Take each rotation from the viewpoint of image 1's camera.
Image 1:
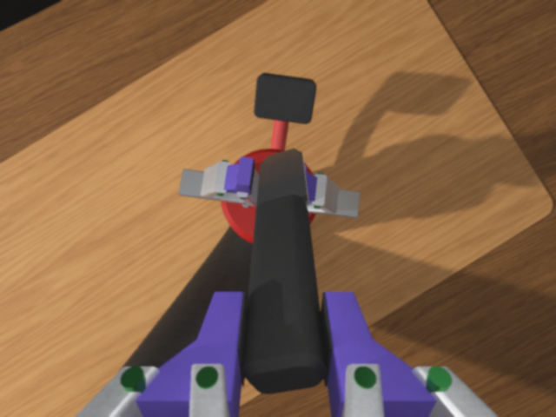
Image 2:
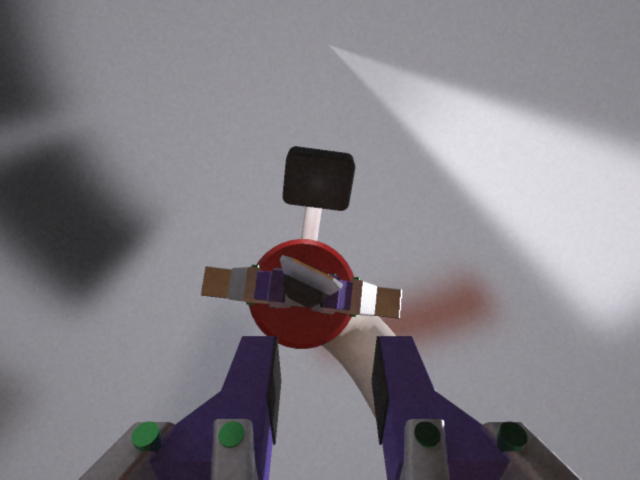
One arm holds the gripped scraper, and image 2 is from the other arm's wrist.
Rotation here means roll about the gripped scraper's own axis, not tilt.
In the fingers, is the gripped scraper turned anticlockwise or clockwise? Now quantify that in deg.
Anticlockwise, 19°
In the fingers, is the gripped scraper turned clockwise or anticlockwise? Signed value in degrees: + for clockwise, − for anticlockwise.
-19
